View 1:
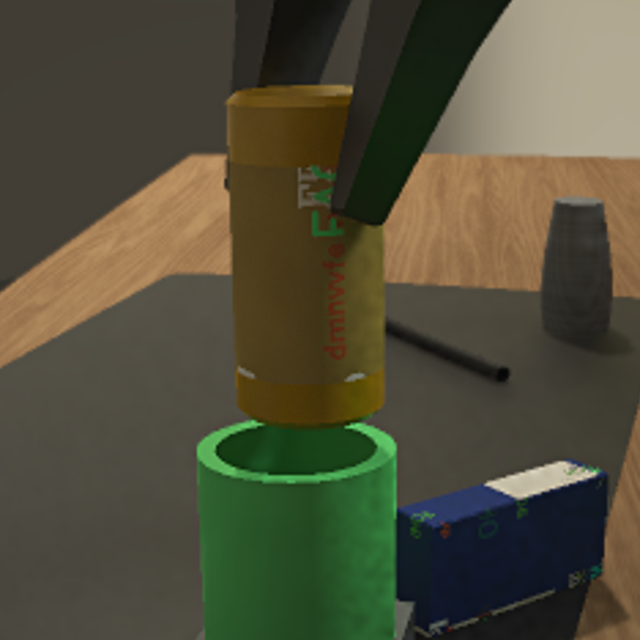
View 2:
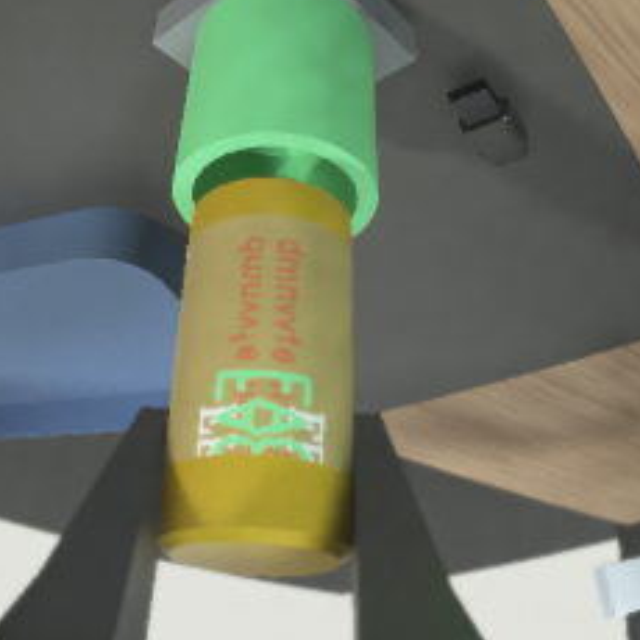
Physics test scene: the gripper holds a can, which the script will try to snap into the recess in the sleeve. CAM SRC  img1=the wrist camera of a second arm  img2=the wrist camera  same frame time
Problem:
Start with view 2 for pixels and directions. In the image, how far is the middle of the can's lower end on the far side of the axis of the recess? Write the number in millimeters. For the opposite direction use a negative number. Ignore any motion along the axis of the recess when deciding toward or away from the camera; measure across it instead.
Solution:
-4.3

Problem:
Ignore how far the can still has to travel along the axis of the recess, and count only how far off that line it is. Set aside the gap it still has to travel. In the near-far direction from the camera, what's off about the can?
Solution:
It's too near the camera.

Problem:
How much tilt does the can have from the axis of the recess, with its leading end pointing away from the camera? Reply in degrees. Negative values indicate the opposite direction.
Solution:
0
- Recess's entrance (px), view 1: (296, 447)
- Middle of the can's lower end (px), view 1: (310, 409)
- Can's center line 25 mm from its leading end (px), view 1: (308, 302)
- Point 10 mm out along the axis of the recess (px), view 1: (295, 405)
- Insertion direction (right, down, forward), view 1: [0.03, 0.94, 0.34]
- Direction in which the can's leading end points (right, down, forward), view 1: [0.03, 0.94, 0.34]
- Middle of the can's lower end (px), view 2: (272, 219)
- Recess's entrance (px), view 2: (274, 199)
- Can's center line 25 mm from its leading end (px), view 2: (266, 322)
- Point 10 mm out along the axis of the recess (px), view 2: (272, 236)
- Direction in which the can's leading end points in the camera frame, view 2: [0.02, -0.82, 0.57]
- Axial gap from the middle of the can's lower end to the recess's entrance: 8.4 mm
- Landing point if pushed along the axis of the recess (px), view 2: (273, 187)
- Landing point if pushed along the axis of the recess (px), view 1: (311, 443)

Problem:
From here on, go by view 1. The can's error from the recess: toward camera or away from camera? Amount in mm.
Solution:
Away from camera, 2.6 mm.

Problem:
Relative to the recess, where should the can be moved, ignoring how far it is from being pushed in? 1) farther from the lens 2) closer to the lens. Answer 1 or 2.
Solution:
2
